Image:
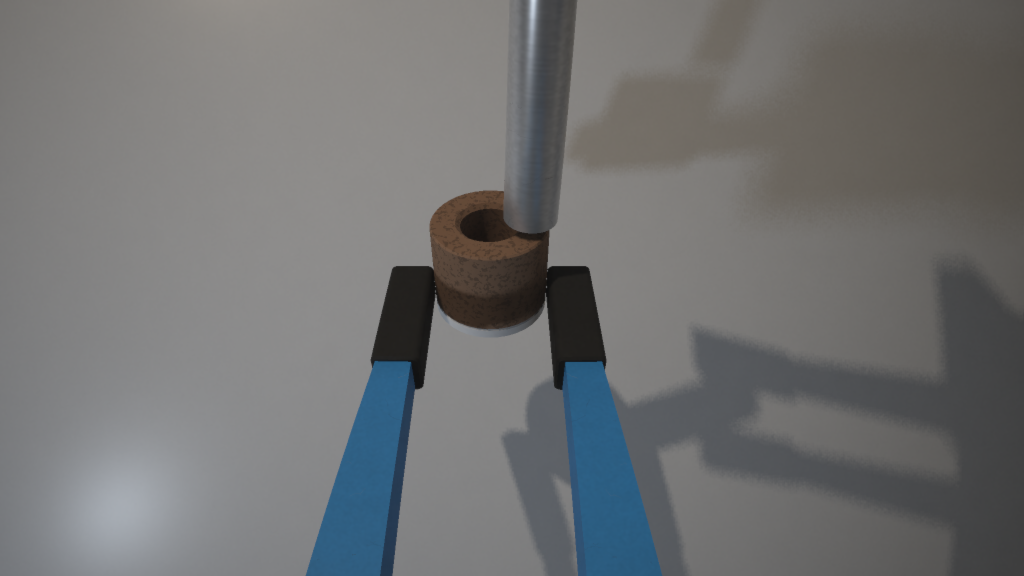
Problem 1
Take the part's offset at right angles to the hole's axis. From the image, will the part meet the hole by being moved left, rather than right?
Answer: Yes

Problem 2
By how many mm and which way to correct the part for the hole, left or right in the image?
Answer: 9 mm left

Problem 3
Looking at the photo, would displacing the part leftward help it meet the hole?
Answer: Yes

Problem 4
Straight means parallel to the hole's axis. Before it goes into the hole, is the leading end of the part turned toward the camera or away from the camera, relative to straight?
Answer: away

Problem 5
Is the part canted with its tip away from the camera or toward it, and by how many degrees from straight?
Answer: Tip away from the camera, 2°

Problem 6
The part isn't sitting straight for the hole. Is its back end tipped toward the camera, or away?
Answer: Toward

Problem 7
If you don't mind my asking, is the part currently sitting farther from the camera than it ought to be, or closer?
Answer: closer

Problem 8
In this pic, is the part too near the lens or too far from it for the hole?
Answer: Too near
